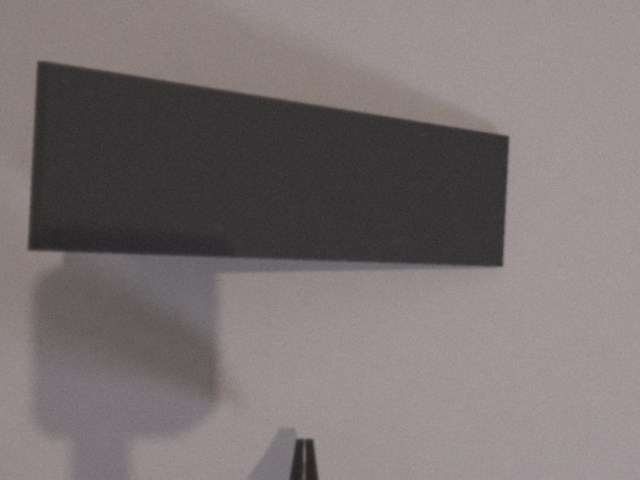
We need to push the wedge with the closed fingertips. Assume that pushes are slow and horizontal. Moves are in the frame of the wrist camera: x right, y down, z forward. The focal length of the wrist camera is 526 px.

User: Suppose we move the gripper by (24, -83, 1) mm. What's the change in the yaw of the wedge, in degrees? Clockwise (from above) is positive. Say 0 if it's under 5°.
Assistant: -37

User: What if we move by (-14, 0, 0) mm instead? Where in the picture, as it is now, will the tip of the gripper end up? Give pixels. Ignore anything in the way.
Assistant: (247, 451)

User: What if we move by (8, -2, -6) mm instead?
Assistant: (338, 453)
